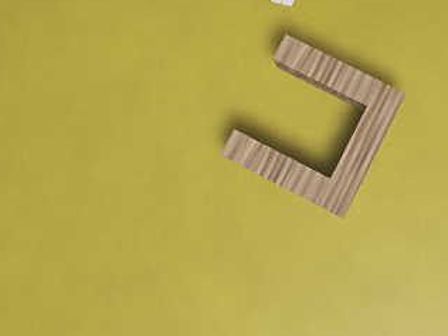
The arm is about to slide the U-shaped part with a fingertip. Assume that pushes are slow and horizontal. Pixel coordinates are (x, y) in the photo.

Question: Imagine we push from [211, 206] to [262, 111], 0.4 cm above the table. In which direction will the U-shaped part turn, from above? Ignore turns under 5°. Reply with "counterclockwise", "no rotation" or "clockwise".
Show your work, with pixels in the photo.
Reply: In the photo, it goes mostly up.
The center of mass is at [325, 132].
The push's line passes left of the center of mass.
Pushing up, left of the center of mass, turns it clockwise.
Answer: clockwise
